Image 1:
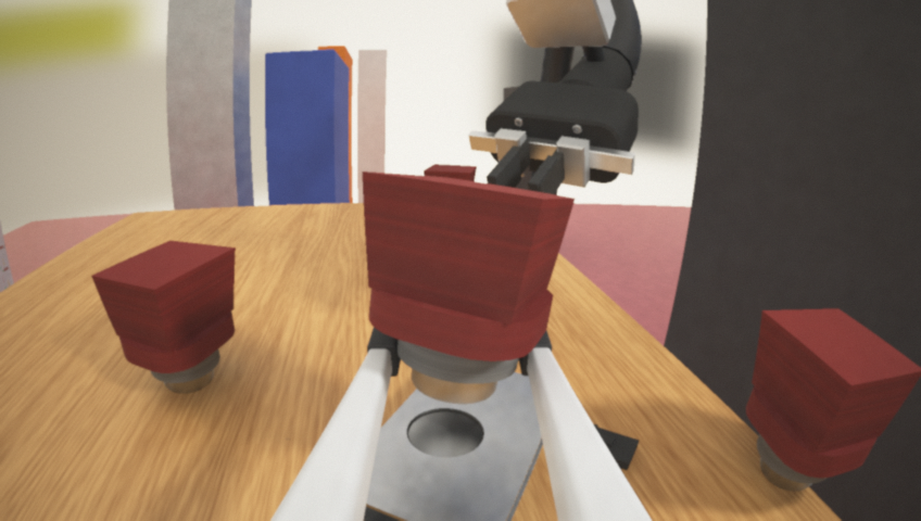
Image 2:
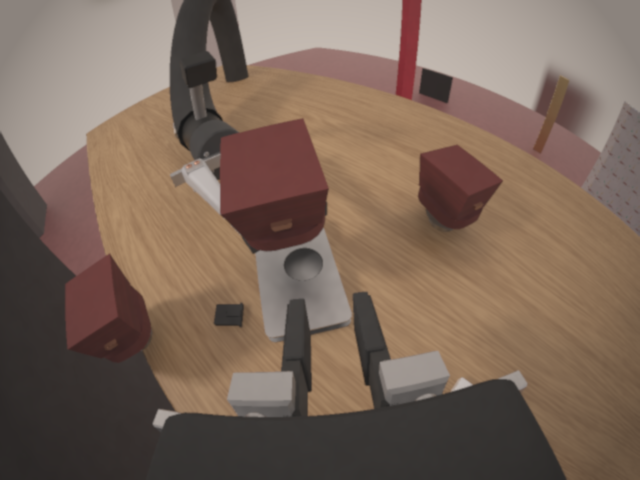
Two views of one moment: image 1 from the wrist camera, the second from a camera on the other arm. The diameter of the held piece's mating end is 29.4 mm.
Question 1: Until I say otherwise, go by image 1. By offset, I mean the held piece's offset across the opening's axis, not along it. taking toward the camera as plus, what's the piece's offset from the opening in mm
+12.3 mm

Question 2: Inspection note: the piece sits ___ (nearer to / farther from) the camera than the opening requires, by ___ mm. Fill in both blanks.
Nearer to, 12.3 mm

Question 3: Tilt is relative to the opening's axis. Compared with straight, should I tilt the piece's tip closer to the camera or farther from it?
Farther from the camera.

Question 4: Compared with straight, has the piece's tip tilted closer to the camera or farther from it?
Closer to the camera.

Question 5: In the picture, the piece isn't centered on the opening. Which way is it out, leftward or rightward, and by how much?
Rightward, 2.4 mm

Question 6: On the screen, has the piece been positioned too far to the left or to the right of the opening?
It has been positioned too far to the right.

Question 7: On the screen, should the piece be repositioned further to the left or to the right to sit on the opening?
It should be repositioned further to the left.

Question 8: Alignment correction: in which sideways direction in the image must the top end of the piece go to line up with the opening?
Left

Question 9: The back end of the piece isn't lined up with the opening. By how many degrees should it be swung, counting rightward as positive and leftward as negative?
-6°

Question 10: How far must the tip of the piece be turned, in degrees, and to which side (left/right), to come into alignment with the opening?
6 degrees, right
